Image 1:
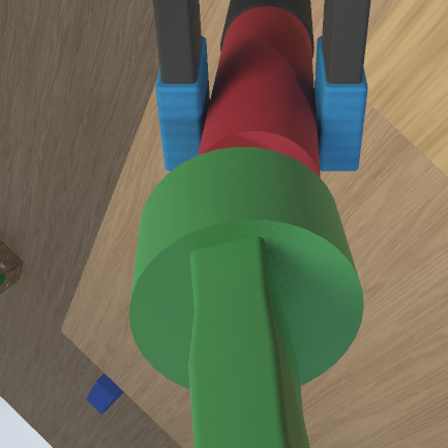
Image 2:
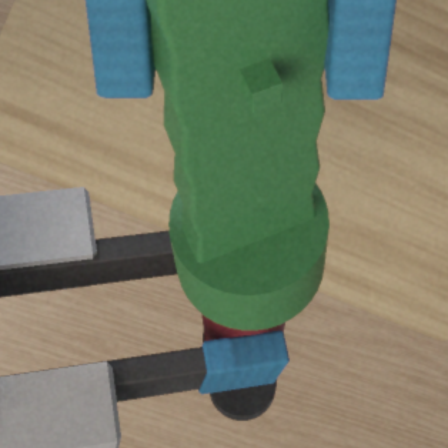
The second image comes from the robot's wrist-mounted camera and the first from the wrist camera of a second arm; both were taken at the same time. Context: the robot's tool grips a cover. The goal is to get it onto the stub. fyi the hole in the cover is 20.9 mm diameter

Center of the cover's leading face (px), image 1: [240, 234]
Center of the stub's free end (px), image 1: [256, 188]
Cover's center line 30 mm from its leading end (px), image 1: [255, 404]
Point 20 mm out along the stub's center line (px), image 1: [250, 272]
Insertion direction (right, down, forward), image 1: [0.03, -0.54, 0.84]
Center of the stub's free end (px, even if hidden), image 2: [245, 269]
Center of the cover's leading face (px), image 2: [250, 260]
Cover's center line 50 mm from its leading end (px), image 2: [244, 115]
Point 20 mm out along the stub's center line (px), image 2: [246, 235]
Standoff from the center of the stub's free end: 11 mm
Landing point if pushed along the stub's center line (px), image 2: [249, 277]
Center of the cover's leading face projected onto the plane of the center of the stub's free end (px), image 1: [244, 191]

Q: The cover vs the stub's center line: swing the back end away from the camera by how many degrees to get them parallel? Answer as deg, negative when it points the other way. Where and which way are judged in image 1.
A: 1.1

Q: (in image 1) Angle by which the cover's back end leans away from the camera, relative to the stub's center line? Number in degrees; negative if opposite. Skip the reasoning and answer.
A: -1.1

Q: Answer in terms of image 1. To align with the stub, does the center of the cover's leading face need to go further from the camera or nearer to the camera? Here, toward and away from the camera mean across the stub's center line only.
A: Nearer

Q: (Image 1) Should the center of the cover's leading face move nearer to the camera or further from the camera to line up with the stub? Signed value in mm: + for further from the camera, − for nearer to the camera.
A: -1

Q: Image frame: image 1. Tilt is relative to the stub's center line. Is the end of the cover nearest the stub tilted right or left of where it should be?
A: left

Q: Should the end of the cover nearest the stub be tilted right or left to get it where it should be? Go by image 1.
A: right

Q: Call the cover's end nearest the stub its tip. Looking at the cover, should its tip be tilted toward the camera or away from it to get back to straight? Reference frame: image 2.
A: away

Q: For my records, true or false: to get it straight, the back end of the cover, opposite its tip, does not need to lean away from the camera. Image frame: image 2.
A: True
